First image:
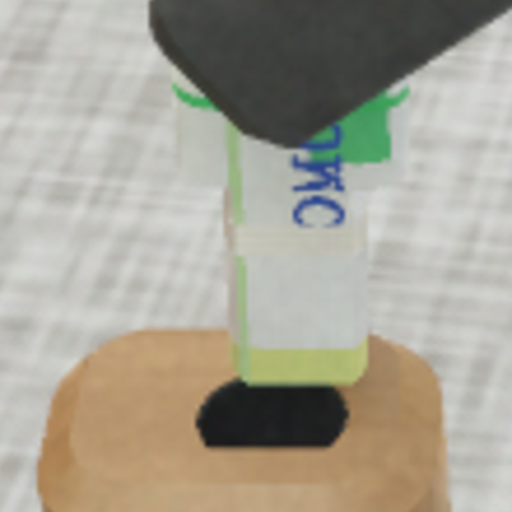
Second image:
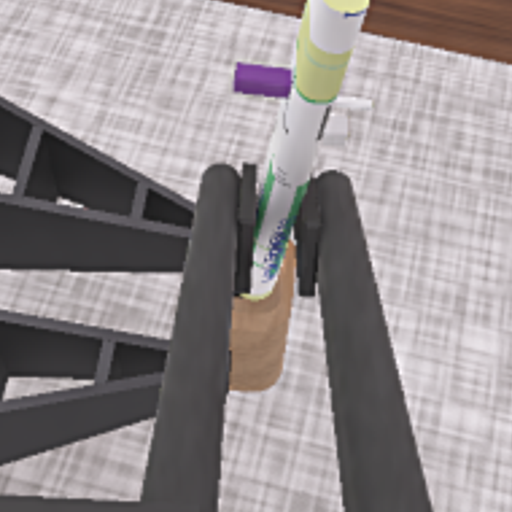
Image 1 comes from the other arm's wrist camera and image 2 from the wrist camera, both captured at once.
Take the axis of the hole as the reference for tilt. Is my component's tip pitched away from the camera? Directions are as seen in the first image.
No.
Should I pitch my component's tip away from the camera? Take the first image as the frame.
Yes.
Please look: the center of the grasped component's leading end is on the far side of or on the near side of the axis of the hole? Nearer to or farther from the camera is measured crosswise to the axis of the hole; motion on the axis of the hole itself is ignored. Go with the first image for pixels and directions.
far side
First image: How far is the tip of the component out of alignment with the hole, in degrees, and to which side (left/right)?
4 degrees, left
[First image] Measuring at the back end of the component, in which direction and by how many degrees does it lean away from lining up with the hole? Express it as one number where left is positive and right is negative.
-4°
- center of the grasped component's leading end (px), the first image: (299, 362)
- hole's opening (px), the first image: (272, 417)
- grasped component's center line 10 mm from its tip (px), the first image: (294, 169)
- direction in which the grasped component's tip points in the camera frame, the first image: [-0.06, 0.76, 0.65]
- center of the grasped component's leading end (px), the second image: (253, 281)
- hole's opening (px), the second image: (238, 277)
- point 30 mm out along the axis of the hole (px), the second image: (246, 153)
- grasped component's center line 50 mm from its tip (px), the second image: (316, 66)
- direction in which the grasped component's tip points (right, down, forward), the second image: [-0.14, 0.54, 0.83]
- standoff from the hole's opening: 1.4 mm
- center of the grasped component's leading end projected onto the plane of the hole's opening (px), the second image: (252, 286)
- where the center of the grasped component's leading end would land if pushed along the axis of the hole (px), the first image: (302, 386)
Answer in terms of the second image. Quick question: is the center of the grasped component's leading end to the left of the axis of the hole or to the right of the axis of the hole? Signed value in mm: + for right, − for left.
2.1
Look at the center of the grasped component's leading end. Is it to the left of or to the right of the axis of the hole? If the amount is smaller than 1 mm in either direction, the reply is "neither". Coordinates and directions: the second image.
right
